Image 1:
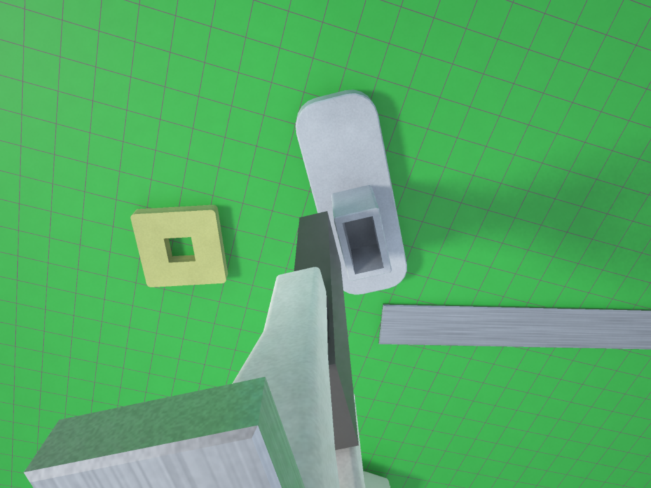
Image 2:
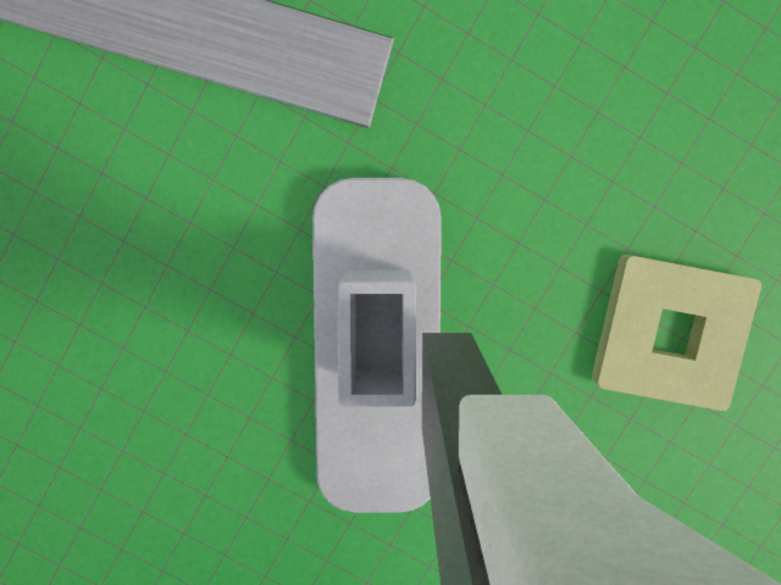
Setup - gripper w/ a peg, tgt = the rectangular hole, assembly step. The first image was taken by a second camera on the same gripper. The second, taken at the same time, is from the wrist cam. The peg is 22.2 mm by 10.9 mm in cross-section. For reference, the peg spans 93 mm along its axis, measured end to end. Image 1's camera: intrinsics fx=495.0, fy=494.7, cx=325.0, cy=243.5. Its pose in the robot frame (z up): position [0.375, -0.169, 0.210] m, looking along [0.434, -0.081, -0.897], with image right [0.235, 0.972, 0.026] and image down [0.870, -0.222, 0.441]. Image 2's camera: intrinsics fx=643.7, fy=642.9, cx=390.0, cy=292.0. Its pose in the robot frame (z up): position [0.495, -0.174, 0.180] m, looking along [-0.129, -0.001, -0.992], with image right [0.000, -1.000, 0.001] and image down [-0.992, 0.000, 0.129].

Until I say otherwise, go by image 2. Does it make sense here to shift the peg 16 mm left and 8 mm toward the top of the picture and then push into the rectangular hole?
Not yet. Swing the peg's rear end 3.3 deg toward the top of the picture, pivoting on its tip. Then make that move, and slide it straight in.
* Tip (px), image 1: (320, 240)
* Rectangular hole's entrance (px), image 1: (363, 246)
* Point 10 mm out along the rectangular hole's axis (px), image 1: (366, 257)
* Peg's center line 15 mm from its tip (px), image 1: (320, 256)
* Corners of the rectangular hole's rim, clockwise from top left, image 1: (342, 223), (372, 216), (384, 268), (354, 274)
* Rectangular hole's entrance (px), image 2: (376, 344)
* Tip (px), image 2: (446, 380)
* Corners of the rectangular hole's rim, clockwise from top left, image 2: (350, 293), (403, 293), (403, 394), (350, 394)
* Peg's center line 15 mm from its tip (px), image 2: (452, 404)
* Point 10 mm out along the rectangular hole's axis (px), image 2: (375, 354)
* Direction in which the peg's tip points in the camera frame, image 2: [0.00, -0.19, 0.98]
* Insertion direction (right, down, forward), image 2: [0.00, -0.13, 0.99]
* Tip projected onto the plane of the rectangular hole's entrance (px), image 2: (445, 377)
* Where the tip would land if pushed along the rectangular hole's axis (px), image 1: (320, 237)
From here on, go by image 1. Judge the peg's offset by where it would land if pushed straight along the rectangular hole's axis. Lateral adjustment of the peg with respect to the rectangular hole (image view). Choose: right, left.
Right
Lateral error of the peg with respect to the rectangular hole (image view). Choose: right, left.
Left
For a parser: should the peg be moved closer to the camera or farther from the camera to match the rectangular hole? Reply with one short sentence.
It should be moved farther from the camera.
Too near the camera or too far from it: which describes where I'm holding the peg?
Too near the camera.
